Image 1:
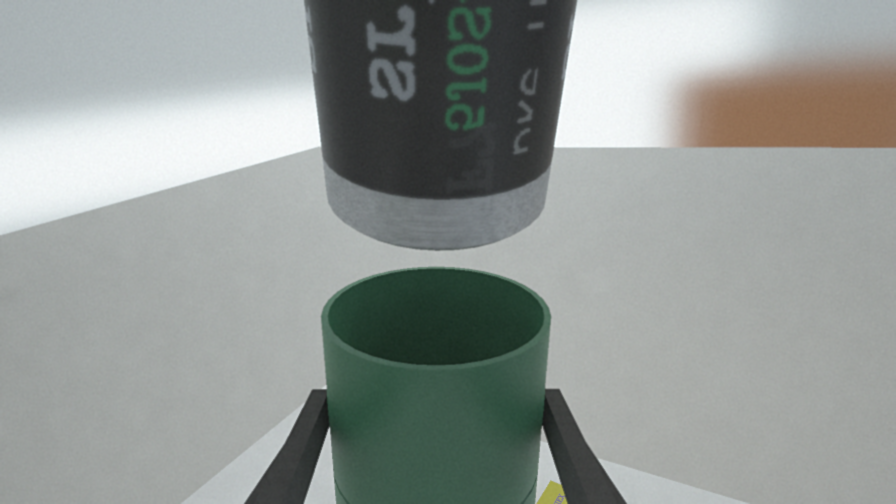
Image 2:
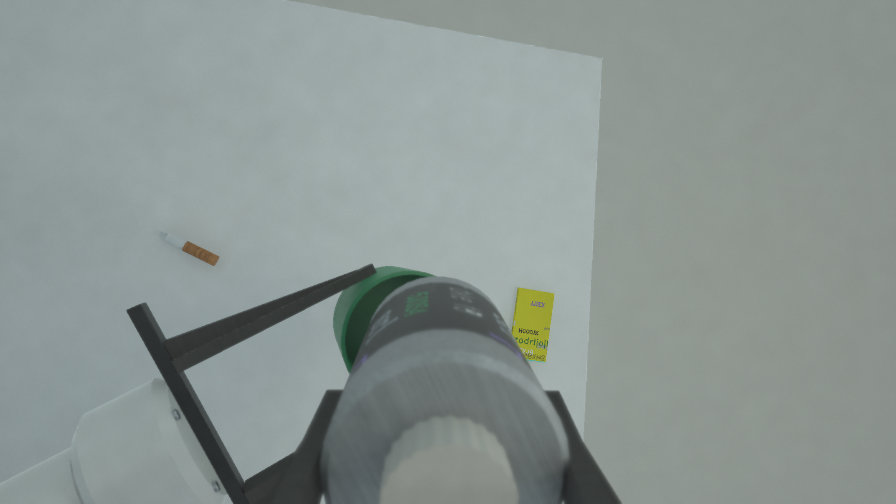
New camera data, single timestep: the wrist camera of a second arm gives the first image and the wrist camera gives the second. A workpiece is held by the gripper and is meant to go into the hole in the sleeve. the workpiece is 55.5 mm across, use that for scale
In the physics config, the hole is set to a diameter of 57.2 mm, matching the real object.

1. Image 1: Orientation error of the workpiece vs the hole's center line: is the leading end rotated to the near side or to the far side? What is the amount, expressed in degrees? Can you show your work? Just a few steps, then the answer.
If it were straight, the workpiece would be seen about 77° from end-on
It's seen about 62° from end-on
Its tail end leans 77 - 62 = 15° to the near side, so its leading end points to the far side
Answer: far side, 15°
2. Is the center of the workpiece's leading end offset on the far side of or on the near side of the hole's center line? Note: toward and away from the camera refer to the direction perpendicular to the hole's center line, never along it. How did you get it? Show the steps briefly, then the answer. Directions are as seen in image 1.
Image 1: leading end at (436, 194), hole at (436, 307)
Image 2: leading end at (437, 344), hole at (409, 338)
Let g be the gap along the axis, d the offset away from image 1's camera, and s the offset to the right in image 1
s ≈ 0.0 mm
In image 1 it looks 29.2 mm out along the axis: 0.9 g + 0.44 d = 29.2
In image 2 it looks -5.0 mm across the axis (down is positive): -0.92 d + 0.39 s = -5.0
Solving: g = 29.8 mm, d = 5.4 mm
Answer: far side
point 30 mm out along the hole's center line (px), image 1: (436, 198)
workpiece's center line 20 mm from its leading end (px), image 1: (438, 119)
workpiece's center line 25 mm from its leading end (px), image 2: (438, 367)
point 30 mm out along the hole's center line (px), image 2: (425, 351)
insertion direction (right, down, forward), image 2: [-0.27, -0.01, 0.96]
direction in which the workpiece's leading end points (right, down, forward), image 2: [-0.04, -0.13, 0.99]
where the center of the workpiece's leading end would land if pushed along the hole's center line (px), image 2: (420, 332)
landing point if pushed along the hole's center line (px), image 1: (436, 299)
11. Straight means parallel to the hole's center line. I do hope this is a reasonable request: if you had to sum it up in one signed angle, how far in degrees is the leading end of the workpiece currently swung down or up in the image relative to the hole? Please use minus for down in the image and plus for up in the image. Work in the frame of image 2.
+7°
